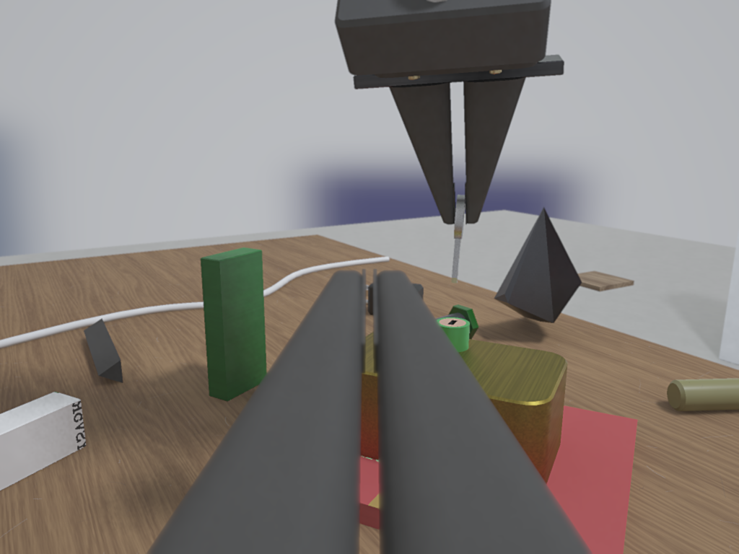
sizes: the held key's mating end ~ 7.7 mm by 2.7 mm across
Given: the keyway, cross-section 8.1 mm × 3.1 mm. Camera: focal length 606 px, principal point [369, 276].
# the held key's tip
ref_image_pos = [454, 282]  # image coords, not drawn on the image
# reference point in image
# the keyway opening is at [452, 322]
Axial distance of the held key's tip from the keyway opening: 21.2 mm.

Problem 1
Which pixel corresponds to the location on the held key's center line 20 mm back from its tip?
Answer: [457, 243]
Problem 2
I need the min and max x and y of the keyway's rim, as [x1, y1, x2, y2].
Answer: [447, 319, 457, 325]
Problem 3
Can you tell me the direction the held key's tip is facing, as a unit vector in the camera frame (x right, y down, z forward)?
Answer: [-0.07, 0.99, 0.13]
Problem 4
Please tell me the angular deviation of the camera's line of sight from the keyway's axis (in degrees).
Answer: 72
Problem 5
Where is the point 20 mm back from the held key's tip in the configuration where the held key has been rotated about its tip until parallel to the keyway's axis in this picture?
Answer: [455, 244]
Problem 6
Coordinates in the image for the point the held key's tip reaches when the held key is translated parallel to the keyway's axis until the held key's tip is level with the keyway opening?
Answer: [452, 322]
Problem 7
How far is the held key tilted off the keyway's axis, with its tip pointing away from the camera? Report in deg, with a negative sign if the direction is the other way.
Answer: -7
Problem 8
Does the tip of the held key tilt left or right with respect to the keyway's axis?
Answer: Left
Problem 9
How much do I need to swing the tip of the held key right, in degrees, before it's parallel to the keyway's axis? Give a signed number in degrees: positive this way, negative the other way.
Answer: 3
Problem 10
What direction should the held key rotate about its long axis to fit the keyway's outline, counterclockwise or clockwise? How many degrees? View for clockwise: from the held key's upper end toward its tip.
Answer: Can't tell exactly from this view: somewhere between 39° clockwise and 7° clockwise. I'd look again from closer, or from another side.
